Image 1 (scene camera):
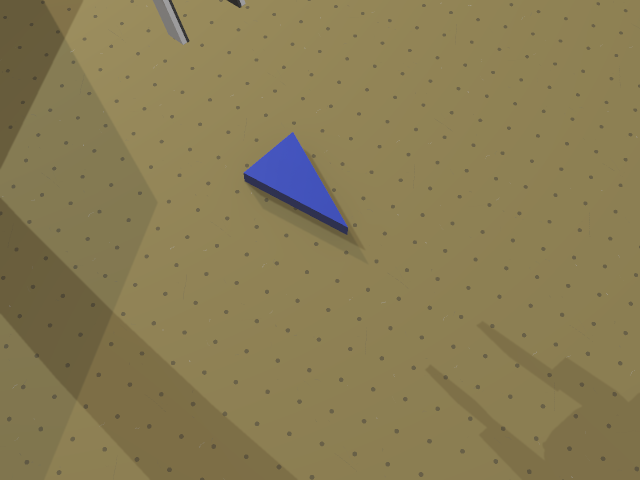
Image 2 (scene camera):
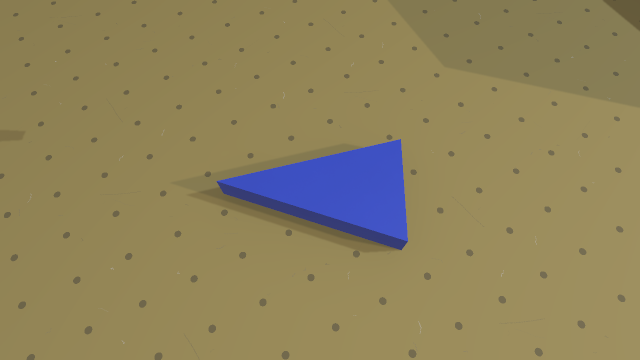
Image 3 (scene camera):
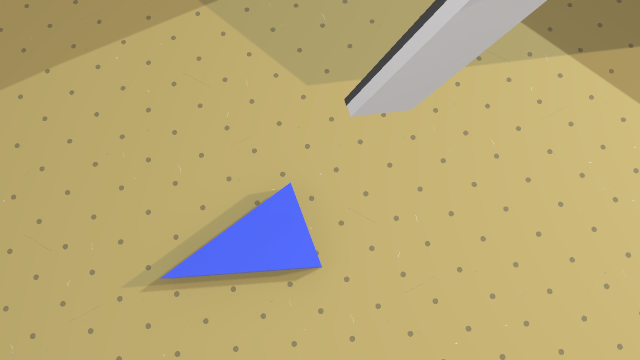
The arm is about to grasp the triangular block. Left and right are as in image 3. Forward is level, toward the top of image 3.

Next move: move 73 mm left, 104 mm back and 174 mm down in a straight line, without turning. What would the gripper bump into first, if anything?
Nothing
